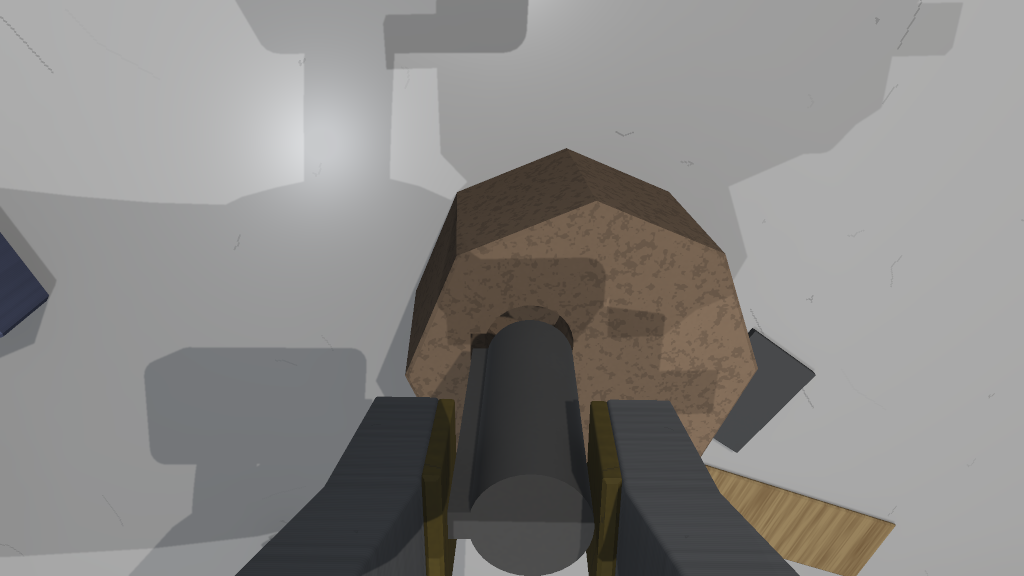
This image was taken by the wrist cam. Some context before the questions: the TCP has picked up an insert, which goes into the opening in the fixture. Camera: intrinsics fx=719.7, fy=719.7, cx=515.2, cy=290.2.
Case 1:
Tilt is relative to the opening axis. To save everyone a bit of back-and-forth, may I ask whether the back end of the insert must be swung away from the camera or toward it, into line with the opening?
Away
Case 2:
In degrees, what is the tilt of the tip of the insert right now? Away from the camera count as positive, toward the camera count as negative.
+4°
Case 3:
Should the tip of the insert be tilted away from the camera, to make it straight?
No
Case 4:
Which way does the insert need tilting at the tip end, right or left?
Left
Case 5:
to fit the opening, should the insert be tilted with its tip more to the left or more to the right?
left
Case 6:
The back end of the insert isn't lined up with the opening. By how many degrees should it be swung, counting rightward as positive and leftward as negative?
+4°
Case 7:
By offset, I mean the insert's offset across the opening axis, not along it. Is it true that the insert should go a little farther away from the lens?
Yes
